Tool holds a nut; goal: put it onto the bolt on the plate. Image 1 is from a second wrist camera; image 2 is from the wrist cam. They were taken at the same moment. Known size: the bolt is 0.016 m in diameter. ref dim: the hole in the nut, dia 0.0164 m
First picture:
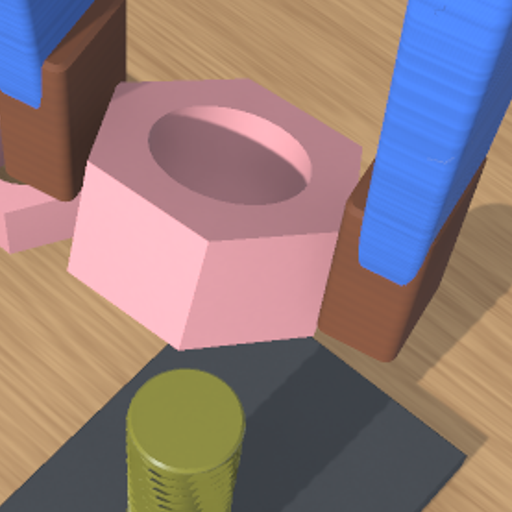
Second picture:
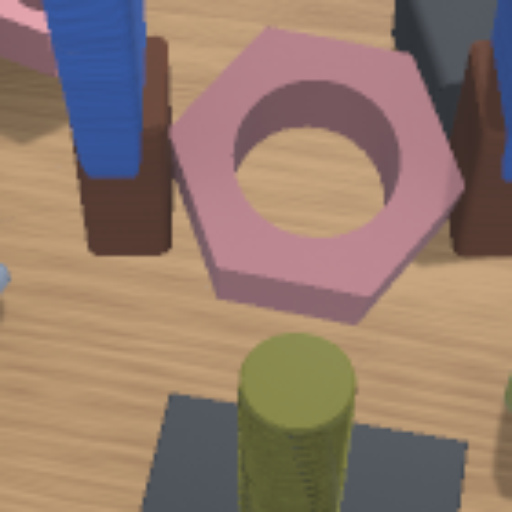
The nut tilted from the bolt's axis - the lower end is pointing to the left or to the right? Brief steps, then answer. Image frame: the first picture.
Lower end at [200, 262]
10 mm back along its center line: [222, 184]
If it were straight, that would be at [205, 206]
The difference has a component of 14.4 px to the right
At about 10.16 px/mm, that's 14.4 / 10.16 = 1.4 mm
Its upper end leans asin(1.4 / 10) = 8° that way, so its lower end points to the left
Final answer: Left

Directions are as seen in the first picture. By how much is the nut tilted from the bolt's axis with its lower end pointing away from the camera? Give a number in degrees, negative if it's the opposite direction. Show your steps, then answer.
If it were straight, the nut would be seen about 33° from end-on
It's seen about 53° from end-on
Its upper end leans 53 - 33 = 20° further from the camera, so its lower end points nearer to the camera
Final answer: -20
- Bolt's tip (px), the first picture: [186, 418]
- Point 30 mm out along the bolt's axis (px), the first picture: [197, 299]
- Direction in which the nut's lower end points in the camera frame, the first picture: [-0.17, 0.67, 0.72]
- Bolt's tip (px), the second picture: [297, 379]
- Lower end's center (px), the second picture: [308, 198]
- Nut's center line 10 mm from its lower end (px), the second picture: [314, 168]
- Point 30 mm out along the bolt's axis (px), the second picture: [305, 241]
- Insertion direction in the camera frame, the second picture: [0.02, 0.48, 0.88]
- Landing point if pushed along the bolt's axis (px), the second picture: [297, 378]
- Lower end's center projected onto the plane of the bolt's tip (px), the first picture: [186, 419]
